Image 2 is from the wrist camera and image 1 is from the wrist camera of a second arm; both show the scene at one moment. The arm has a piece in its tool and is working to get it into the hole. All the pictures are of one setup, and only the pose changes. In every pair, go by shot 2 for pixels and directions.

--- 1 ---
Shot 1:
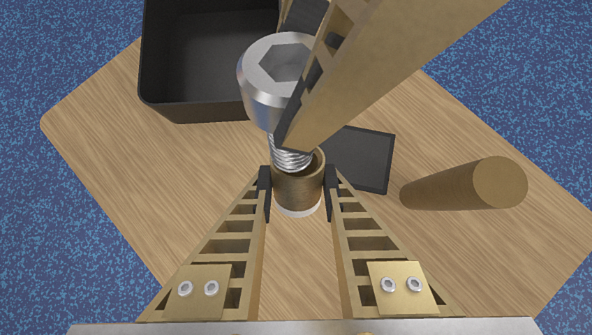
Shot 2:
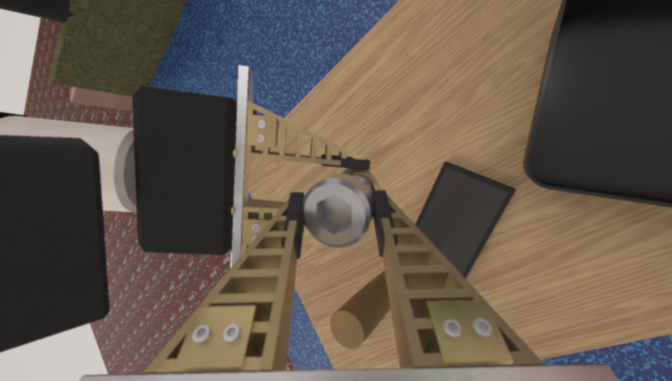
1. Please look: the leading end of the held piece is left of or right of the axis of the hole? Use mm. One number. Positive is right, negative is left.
-2.1
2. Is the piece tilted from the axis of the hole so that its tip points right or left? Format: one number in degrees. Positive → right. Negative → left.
15
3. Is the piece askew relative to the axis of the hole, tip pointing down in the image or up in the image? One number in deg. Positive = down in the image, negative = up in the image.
1
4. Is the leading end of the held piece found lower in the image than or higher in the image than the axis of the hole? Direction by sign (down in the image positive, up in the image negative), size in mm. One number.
-3.0
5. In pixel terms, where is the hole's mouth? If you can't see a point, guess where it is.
[358, 193]
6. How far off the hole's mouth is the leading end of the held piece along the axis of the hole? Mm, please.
4.9 mm

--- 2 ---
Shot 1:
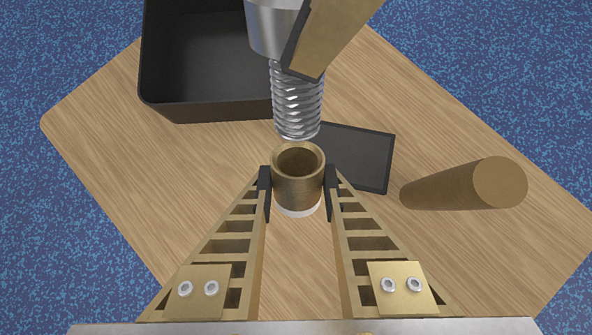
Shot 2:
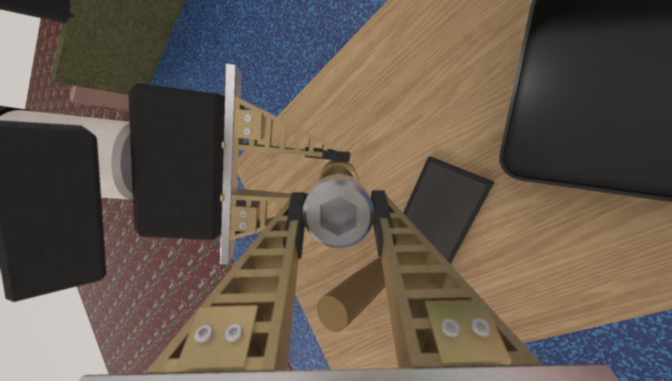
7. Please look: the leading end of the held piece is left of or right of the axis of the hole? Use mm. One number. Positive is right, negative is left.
0.0
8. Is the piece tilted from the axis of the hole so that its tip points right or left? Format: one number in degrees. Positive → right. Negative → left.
1
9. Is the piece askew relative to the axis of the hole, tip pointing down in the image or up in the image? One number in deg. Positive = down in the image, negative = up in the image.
0
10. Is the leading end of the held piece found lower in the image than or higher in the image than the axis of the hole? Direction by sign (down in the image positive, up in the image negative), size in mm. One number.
-0.1
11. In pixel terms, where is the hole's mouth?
[339, 183]
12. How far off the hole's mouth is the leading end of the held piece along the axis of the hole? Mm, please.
18.6 mm

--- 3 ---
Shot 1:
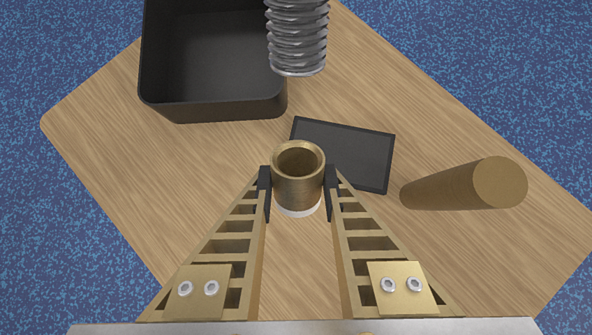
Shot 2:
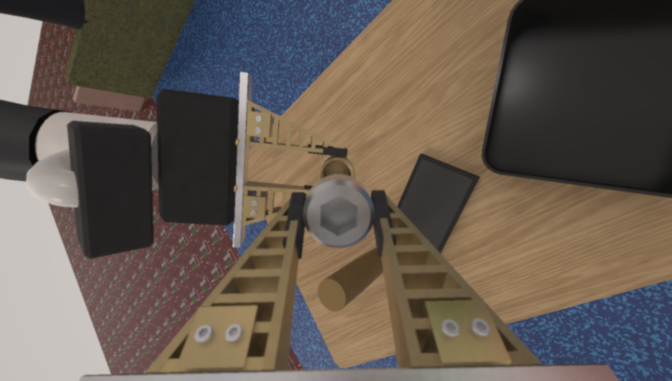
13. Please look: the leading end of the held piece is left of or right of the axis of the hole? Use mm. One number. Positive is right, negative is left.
0.0
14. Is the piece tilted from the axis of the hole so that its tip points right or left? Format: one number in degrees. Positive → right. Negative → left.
0
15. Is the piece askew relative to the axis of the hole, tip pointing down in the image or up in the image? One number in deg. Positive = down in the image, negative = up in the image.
0
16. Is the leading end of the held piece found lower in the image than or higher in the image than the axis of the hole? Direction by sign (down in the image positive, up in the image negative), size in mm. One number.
0.0
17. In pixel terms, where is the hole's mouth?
[337, 175]
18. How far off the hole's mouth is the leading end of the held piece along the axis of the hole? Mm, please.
45.9 mm
